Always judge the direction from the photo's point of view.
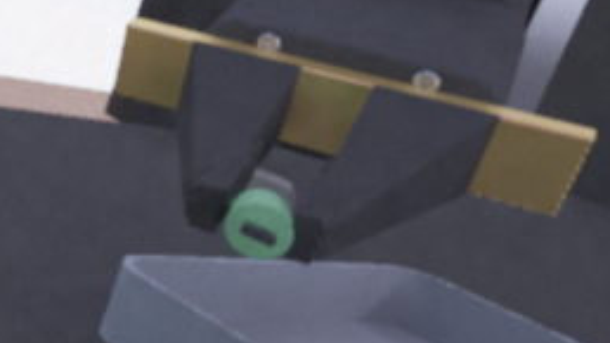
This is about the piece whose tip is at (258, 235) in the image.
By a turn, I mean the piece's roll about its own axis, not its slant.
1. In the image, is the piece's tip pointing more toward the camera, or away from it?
toward
